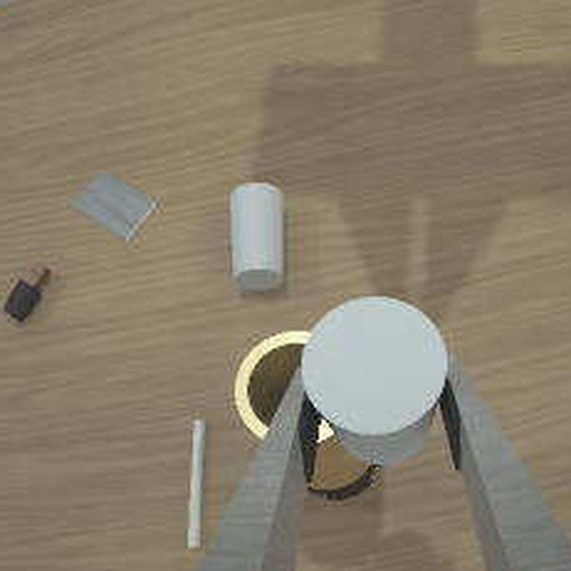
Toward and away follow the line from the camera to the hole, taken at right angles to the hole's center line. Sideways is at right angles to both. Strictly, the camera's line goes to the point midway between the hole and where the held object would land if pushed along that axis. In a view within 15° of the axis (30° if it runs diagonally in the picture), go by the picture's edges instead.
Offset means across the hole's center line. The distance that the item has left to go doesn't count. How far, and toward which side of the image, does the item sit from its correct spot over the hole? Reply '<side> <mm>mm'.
right 16.7mm
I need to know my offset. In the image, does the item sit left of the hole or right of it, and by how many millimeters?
Right of it, 16.7 mm
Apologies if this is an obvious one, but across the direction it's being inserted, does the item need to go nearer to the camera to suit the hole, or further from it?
further
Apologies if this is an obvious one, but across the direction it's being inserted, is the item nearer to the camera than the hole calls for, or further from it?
nearer
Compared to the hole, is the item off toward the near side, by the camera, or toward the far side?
Toward the near side, 17.6 mm.
